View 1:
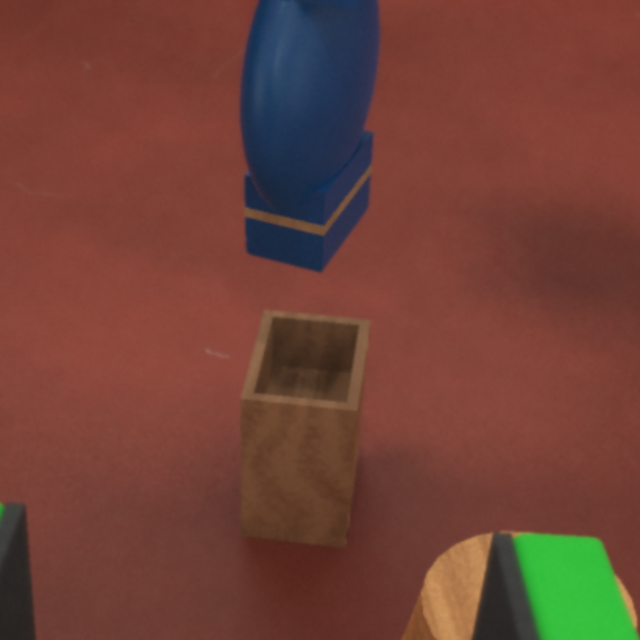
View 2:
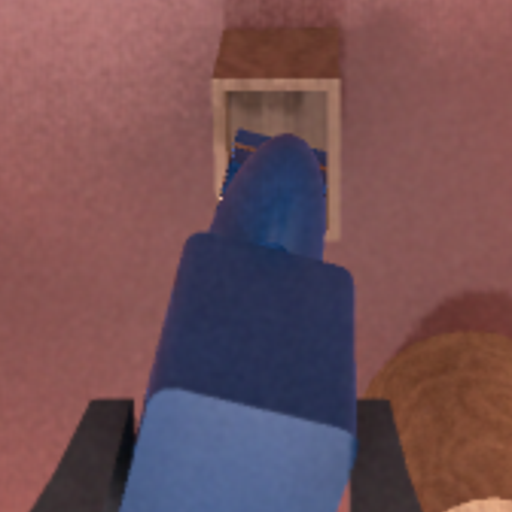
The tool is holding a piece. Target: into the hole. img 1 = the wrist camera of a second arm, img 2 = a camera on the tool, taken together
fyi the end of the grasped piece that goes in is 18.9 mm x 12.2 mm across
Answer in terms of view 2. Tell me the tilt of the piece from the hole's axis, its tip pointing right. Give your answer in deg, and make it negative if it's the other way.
0
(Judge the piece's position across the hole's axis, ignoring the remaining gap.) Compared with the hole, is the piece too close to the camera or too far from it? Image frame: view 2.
Too close
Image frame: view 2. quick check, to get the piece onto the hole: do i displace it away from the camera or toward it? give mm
away from the camera, 1.7 mm
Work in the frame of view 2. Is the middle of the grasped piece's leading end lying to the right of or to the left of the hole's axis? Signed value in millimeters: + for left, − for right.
1.2
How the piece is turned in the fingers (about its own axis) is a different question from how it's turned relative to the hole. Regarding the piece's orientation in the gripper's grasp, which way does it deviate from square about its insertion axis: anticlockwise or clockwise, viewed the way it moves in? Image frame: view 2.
Clockwise
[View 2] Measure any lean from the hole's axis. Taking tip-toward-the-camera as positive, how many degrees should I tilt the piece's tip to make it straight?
-2 degrees
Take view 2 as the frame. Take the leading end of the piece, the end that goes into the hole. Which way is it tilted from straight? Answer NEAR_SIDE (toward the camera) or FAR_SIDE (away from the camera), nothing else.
NEAR_SIDE
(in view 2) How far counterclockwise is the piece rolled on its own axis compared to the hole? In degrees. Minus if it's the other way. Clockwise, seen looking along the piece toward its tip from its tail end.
-16
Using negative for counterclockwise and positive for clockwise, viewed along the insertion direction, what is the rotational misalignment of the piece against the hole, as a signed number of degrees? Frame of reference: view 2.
+16°
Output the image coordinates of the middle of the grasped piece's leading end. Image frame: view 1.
(308, 233)
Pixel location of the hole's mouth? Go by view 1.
(308, 357)
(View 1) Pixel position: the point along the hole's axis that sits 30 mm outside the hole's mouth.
(316, 187)
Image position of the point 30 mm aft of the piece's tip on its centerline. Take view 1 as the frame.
(313, 32)
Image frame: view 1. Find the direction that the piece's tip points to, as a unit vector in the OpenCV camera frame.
[-0.01, 0.67, 0.74]
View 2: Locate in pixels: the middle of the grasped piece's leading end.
(265, 201)
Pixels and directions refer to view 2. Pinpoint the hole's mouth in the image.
(277, 162)
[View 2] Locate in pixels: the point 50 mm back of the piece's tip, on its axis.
(243, 386)
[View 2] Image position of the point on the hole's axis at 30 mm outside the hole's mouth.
(270, 237)
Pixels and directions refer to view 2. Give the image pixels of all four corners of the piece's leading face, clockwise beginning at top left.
(239, 129), (324, 152), (289, 270), (207, 249)
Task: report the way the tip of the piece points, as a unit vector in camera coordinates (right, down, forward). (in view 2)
[0.00, -0.46, 0.89]
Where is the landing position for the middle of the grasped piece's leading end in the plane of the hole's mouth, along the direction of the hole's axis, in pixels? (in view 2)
(270, 150)
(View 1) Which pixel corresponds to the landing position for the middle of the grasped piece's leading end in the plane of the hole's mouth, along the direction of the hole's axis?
(303, 350)
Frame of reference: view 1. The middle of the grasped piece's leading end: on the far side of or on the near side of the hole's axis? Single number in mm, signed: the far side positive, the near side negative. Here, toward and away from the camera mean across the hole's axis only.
1.9
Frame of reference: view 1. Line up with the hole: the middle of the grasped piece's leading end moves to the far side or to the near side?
near side
